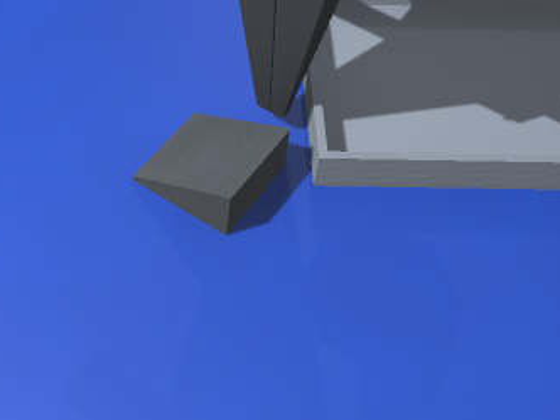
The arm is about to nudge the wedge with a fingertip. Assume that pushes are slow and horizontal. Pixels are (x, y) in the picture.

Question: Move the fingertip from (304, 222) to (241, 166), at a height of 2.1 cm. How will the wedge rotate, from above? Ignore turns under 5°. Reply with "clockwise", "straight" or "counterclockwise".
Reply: straight
